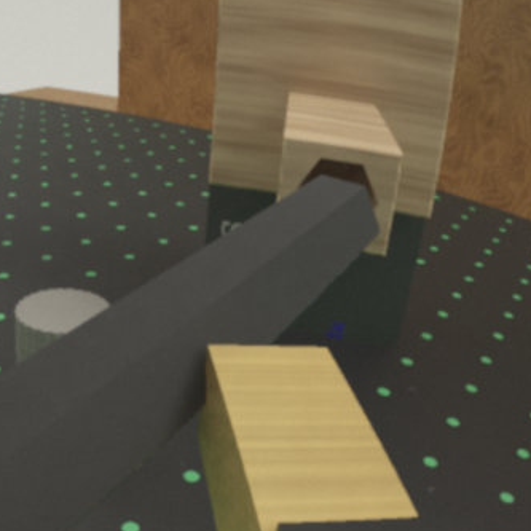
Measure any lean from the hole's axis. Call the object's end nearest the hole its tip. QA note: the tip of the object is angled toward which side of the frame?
Right

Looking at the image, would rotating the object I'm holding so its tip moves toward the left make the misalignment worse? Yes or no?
No
